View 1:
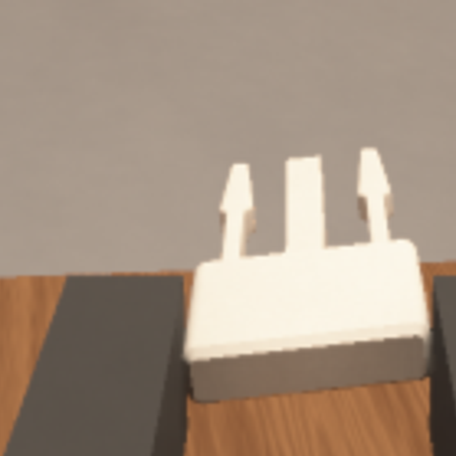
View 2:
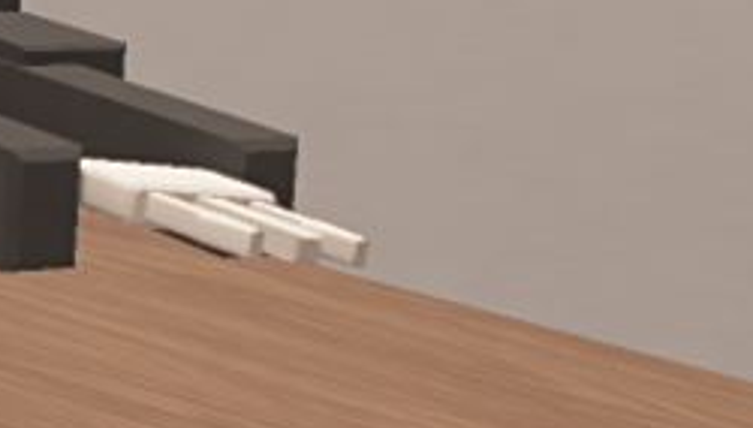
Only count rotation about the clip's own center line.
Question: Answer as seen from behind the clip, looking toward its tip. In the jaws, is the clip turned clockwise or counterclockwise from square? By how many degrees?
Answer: Counterclockwise, 7°
